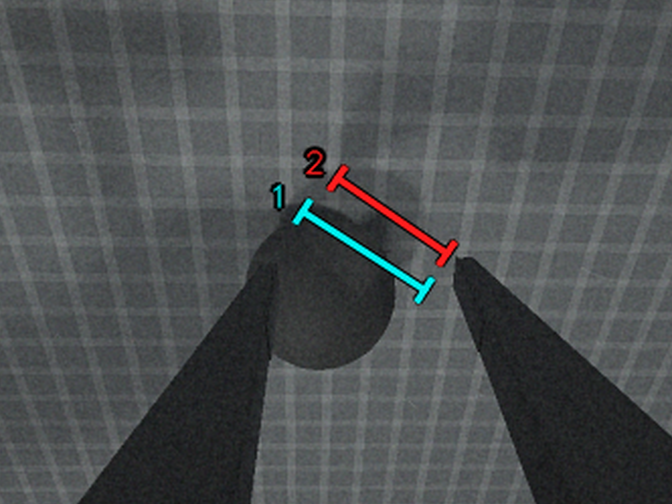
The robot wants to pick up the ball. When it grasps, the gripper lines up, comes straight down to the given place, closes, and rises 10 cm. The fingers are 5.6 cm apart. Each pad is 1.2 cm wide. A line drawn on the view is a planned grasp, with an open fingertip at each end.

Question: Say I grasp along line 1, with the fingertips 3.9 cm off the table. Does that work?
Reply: No
